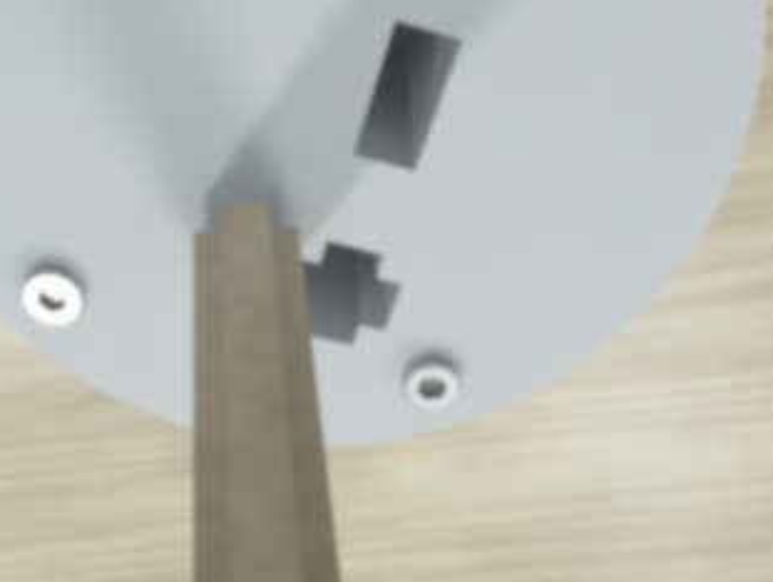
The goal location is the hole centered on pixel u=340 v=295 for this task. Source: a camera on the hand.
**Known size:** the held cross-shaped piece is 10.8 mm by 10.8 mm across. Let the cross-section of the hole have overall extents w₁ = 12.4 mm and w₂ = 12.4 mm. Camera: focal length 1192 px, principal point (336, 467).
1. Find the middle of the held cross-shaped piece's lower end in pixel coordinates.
(246, 249)

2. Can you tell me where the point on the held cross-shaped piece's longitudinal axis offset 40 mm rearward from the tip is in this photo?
(263, 524)

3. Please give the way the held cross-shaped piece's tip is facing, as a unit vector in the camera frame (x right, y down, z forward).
[-0.09, -0.68, 0.73]

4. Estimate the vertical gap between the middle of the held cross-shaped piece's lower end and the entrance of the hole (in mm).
2.7 mm

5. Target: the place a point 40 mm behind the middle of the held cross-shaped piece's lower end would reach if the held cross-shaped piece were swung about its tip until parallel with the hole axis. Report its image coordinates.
(213, 514)

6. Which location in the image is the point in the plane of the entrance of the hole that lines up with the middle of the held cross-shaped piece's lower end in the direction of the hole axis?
(248, 235)

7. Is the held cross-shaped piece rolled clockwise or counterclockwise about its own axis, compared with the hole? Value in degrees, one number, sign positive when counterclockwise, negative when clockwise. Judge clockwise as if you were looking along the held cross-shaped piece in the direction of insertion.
16

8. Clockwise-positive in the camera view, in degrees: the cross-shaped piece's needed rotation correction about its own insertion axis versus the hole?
16°

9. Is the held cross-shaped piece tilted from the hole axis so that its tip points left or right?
left

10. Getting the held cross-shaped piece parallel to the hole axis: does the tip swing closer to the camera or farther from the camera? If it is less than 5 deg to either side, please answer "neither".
neither

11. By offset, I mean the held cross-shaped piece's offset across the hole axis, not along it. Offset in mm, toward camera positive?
6.6 mm

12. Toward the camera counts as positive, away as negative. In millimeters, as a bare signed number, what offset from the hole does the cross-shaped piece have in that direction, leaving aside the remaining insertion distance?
6.6

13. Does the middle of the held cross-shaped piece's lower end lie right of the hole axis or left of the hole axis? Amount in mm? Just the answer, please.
left, 10.3 mm
